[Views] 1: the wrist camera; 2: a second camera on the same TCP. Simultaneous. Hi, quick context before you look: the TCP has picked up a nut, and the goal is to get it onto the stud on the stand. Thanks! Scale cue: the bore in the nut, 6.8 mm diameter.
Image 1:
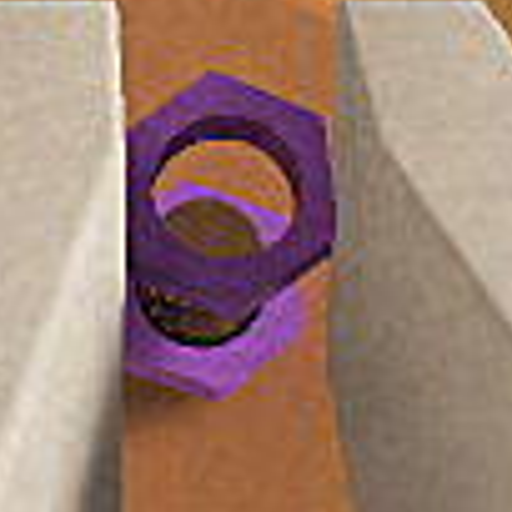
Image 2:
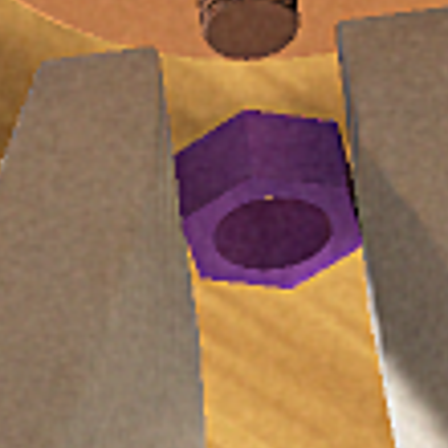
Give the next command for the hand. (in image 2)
It's lined up and straight, so guide it straight on.
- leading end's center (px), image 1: (222, 209)
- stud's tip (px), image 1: (207, 254)
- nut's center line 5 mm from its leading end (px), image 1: (226, 186)
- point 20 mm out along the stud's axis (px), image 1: (225, 166)
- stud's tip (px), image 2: (251, 30)
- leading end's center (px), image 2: (263, 163)
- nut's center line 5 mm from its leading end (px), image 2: (272, 232)
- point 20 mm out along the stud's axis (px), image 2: (286, 301)
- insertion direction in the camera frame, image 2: [-0.07, -0.78, 0.62]
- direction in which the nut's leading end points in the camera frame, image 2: [-0.07, -0.78, 0.62]
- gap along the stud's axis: 0.0100 m
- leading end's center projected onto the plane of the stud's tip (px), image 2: (246, 32)
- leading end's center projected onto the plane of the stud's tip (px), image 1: (213, 251)
